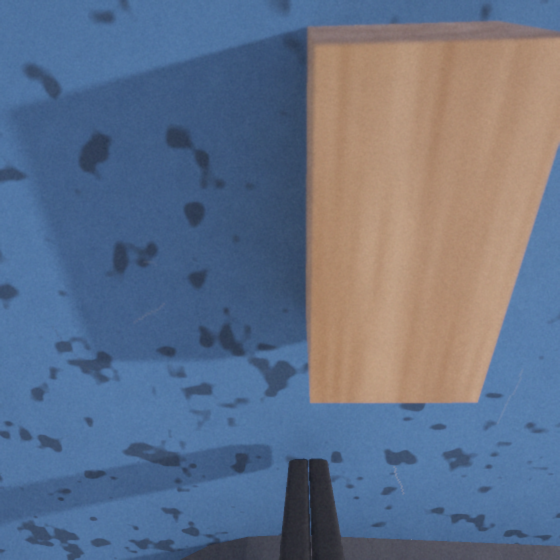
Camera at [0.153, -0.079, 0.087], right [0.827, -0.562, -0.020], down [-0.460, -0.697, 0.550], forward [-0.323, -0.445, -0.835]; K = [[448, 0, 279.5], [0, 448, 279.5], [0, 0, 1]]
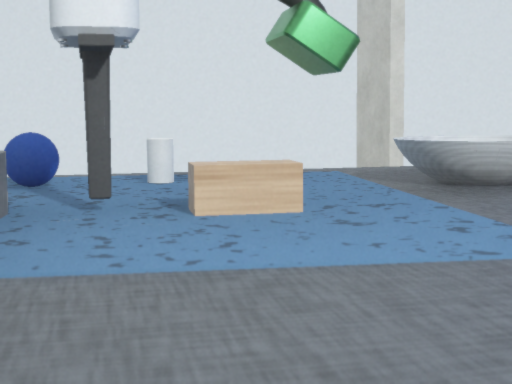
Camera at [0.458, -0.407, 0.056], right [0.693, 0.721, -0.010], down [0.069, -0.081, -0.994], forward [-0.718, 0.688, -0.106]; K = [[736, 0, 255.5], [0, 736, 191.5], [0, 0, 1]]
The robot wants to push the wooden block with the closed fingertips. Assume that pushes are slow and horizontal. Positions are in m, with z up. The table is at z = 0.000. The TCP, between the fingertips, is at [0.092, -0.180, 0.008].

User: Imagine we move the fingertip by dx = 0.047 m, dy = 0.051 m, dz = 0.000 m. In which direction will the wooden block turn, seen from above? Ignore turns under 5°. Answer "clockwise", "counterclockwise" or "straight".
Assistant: straight
